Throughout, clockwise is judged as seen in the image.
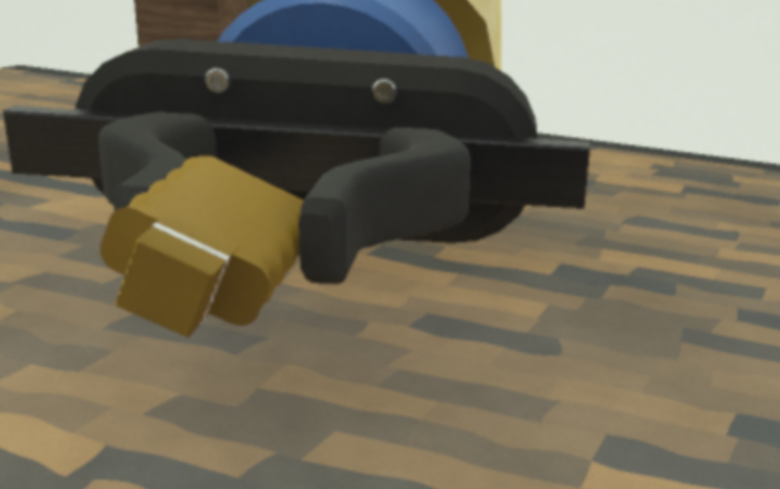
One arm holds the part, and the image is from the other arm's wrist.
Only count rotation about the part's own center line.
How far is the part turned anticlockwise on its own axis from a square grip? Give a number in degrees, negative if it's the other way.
-23

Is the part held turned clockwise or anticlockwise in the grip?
clockwise
